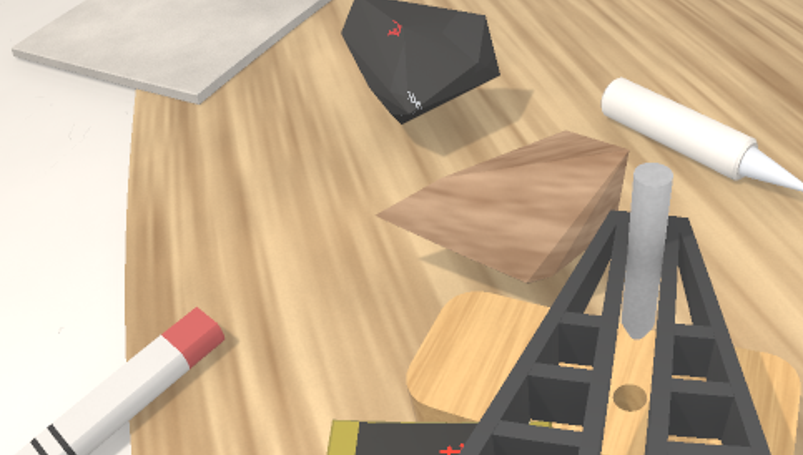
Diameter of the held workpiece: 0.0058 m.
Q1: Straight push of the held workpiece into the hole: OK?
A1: Yes. It's lined up and straight, so push it straight in.
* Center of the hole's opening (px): (630,397)
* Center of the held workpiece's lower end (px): (636,333)
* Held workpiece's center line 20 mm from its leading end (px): (645,252)
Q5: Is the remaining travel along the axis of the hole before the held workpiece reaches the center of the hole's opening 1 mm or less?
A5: No
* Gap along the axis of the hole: 19 mm
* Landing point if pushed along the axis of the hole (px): (629,396)
